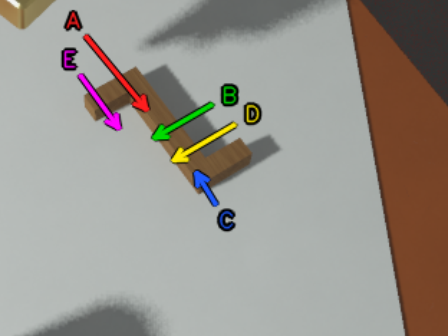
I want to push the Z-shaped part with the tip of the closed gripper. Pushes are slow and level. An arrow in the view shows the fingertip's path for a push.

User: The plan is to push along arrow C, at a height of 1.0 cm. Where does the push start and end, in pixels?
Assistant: From (215, 203) to (196, 173)

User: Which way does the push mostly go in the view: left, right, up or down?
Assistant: up

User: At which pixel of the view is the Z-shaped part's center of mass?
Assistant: (166, 129)

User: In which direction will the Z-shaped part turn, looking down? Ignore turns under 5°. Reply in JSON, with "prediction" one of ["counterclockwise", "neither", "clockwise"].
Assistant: {"prediction": "neither"}
